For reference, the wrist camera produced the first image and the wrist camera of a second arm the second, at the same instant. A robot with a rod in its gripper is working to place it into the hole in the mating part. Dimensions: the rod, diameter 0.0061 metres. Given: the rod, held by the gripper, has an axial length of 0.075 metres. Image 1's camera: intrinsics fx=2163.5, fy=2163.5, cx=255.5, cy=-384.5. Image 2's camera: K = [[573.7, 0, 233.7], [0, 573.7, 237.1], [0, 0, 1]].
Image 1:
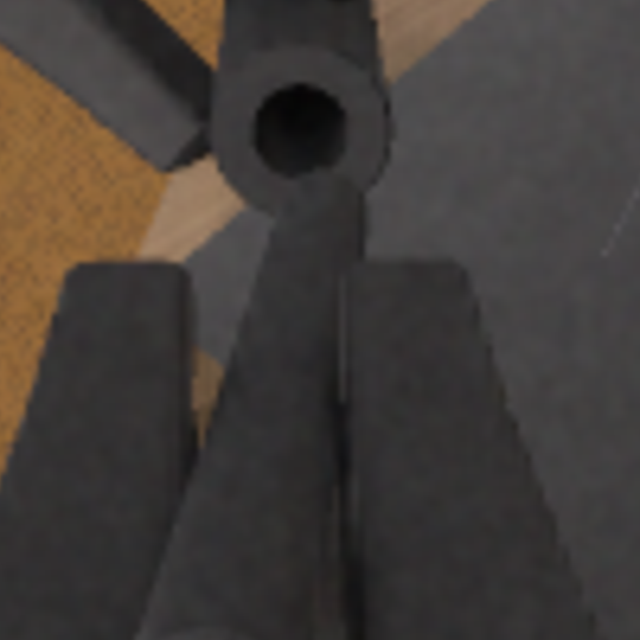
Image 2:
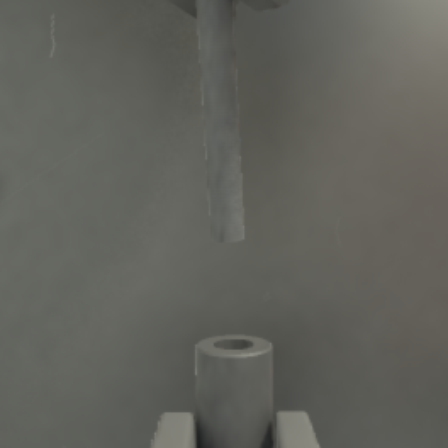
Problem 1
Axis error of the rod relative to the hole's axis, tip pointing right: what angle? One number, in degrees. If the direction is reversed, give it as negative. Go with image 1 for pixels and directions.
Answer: 4
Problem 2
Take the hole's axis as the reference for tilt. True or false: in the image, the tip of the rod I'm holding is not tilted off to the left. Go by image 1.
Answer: True
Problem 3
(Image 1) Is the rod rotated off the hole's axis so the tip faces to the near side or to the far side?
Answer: Far side
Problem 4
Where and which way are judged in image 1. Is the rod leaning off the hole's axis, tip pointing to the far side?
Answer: Yes
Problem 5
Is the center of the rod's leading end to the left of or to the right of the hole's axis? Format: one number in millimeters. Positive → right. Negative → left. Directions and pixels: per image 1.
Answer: 1
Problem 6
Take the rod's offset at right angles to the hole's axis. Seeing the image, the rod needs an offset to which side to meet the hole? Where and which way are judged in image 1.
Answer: The left
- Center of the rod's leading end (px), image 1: (323, 216)
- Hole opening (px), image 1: (300, 131)
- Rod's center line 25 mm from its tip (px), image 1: (300, 315)
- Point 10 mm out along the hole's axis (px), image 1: (301, 174)
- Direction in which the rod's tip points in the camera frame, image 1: [0.08, 0.06, 1.00]
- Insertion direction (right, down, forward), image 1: [0.02, -0.06, 1.00]
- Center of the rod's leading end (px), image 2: (227, 238)
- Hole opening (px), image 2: (233, 344)
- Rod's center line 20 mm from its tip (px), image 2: (221, 124)
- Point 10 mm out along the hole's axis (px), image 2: (233, 289)
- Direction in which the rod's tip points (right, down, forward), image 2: [0.05, 0.98, 0.21]
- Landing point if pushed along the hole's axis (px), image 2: (228, 342)
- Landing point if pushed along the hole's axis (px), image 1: (319, 130)
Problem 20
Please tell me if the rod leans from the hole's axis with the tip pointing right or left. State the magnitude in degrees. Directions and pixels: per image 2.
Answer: 3° right
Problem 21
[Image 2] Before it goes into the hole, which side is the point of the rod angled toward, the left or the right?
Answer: It's angled toward the right.
